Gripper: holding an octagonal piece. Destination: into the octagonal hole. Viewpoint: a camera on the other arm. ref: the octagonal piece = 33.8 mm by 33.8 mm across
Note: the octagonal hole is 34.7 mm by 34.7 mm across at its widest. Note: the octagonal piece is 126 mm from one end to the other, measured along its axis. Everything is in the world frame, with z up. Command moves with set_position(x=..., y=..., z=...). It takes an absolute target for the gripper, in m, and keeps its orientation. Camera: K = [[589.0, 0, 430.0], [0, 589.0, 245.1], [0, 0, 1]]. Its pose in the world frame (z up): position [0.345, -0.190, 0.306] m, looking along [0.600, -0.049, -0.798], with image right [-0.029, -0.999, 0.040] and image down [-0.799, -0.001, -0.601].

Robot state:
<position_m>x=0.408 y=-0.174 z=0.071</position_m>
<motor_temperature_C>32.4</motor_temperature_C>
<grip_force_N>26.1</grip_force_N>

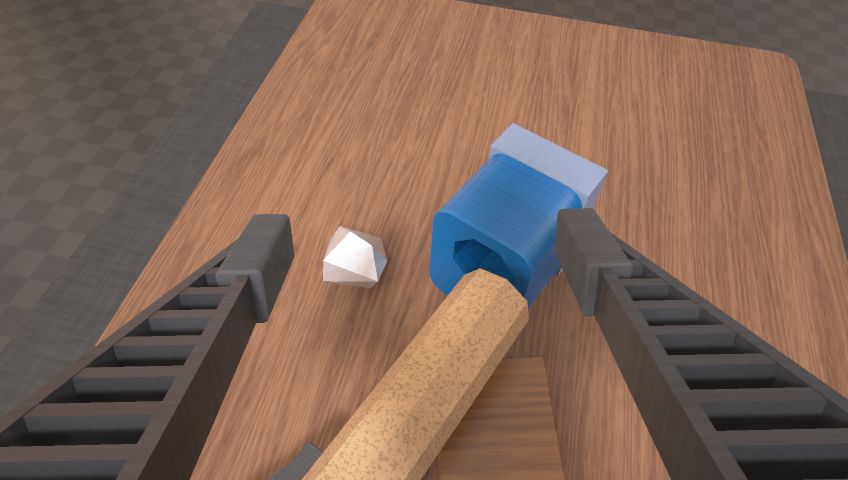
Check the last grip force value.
26.1 N
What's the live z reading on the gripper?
0.071
